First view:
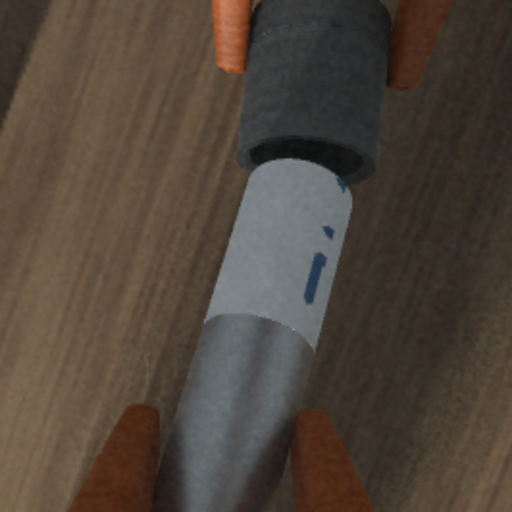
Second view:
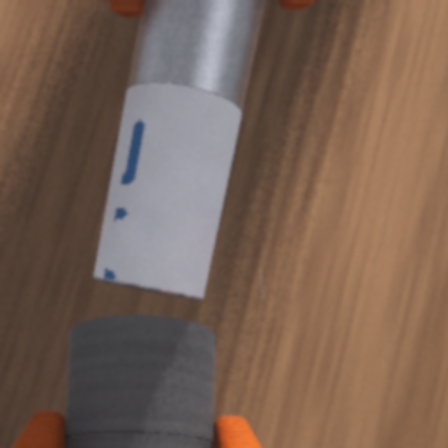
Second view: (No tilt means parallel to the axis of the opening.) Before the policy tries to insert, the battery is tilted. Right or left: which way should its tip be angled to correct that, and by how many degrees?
Right, 9.4 degrees
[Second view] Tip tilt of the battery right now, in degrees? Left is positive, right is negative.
+9.4°
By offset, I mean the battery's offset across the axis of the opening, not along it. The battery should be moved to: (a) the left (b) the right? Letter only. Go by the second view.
a
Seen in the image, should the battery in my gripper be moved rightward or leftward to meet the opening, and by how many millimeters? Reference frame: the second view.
Leftward, 0.8 mm
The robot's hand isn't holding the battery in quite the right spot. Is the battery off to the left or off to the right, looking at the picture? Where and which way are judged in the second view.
It's off to the right.
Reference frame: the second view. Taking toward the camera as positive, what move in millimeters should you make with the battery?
-4.8 mm
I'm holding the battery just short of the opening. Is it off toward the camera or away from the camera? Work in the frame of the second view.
It's off toward the camera.
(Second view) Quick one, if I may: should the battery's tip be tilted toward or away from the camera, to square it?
Toward
